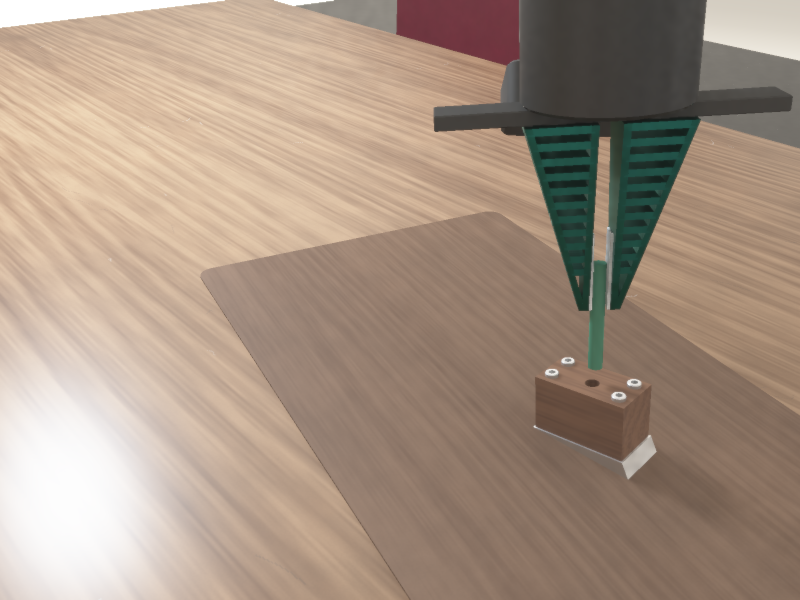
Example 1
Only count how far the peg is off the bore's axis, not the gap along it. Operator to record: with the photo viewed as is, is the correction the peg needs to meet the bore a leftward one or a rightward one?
Leftward
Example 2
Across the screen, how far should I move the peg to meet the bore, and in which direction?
1 mm to the left
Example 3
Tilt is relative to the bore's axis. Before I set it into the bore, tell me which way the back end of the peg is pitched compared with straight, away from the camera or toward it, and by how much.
Away from the camera by 2°
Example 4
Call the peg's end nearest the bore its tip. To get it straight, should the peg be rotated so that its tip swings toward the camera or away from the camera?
Away from the camera
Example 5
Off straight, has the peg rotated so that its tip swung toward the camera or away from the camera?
Toward the camera
